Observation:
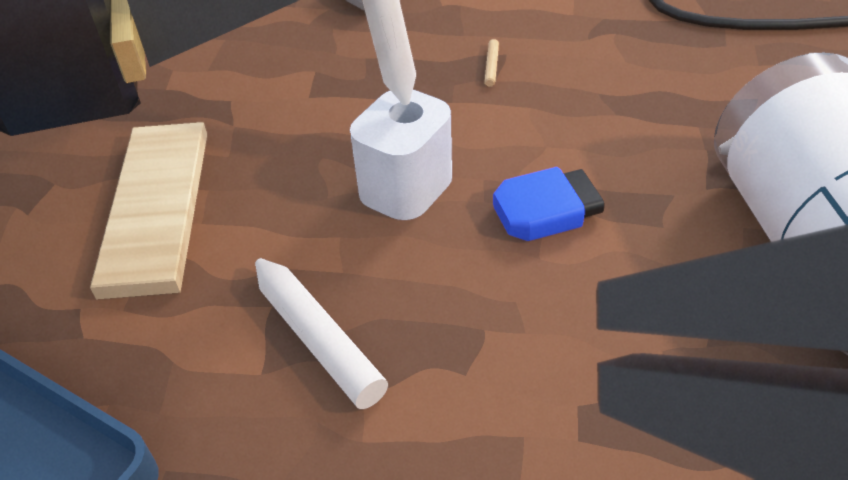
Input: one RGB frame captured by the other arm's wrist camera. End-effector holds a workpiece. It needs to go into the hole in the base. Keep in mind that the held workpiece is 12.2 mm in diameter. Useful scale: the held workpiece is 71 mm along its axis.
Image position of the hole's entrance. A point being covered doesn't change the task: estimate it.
(405, 112)
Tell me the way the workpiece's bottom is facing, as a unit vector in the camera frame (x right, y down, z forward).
[0.19, 0.72, 0.66]
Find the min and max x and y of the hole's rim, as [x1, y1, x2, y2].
[388, 101, 423, 123]
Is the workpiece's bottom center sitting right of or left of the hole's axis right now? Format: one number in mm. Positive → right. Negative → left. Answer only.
0.2
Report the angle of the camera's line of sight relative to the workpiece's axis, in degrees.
58
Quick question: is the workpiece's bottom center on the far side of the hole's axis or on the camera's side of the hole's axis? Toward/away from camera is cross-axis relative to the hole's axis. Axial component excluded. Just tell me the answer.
Far side
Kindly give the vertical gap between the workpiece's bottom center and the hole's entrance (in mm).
3.4
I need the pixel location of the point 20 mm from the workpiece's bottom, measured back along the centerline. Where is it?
(394, 56)
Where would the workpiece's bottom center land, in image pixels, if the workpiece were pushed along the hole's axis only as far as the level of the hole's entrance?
(406, 109)
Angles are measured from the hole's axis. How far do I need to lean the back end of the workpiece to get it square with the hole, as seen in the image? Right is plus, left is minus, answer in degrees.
8°
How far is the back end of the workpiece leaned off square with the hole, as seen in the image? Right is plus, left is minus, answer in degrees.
-8°
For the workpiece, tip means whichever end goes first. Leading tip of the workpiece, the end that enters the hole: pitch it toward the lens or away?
Away
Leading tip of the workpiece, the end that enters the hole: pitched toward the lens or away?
Toward the lens
